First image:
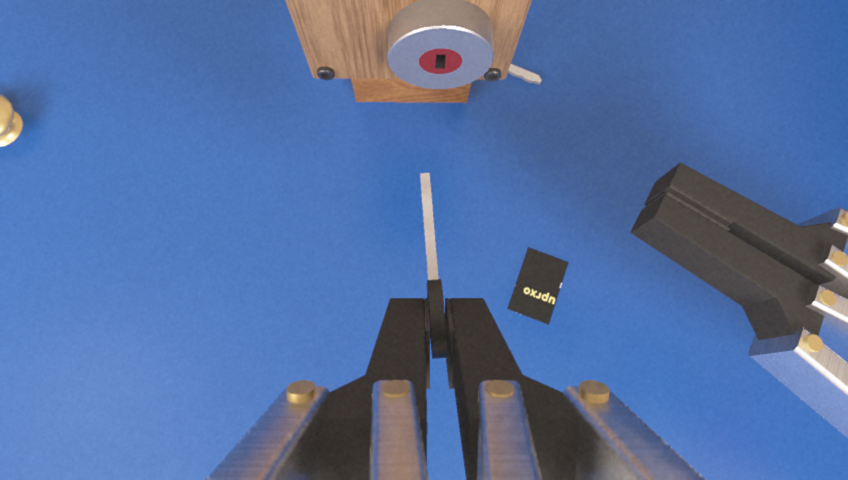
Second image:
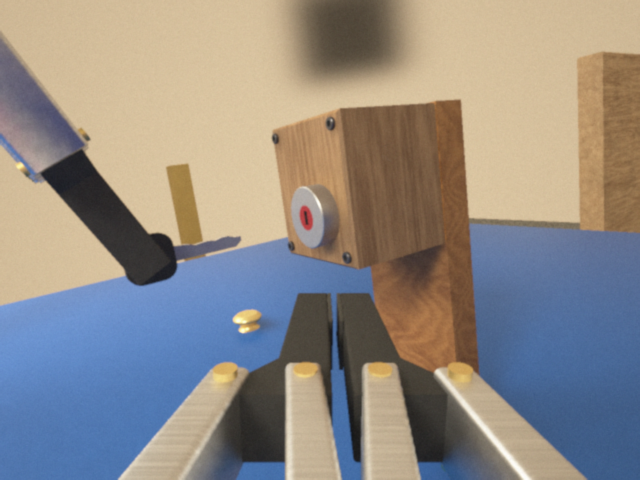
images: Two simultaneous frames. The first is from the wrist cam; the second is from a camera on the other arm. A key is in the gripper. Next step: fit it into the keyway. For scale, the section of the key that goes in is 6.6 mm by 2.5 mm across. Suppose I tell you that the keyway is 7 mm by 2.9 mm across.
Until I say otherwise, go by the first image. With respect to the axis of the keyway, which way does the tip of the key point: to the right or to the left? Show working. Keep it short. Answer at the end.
Tip at [424, 174]
30 mm back along its center line: [433, 280]
If it were straight, that would be at [425, 281]
The difference has a component of 8.3 px to the right
At about 3.78 px/mm, that's 8.3 / 3.78 = 2.2 mm
Its tail end leans asin(2.2 / 30) = 4° that way, so its tip points to the left
=> Left
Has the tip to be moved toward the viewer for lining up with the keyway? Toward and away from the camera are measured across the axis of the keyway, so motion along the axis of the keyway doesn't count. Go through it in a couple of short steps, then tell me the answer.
The first image: tip at [424, 174], keyway at [440, 61]
The second image: tip at [239, 237], keyway at [306, 218]
Let g be the gap along the axis, d the offset away from the first image's camera, and s the offset to the right in the first image
s ≈ -4.6 mm
In the first image it looks 29.5 mm out along the axis: 0.83 g + 0.55 d + 0.01 s = 29.5
In the second image it looks 2.6 mm across the axis (down is positive): 0.99 d + 0.1 s = 2.6
Solving: g = 33.5 mm, d = 3.1 mm
=> Yes
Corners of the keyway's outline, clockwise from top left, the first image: [436, 54], [446, 54], [444, 68], [435, 68]
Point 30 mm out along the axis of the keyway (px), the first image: [441, 158]
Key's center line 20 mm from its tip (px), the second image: [197, 247]
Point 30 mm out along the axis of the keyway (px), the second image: [249, 230]
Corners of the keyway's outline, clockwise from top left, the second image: [303, 210], [306, 211], [308, 225], [305, 224]
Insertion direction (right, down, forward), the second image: [0.84, -0.21, 0.50]
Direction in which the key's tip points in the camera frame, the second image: [0.80, -0.21, 0.57]
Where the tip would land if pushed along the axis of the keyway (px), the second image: [302, 224]
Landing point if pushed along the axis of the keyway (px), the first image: [424, 68]
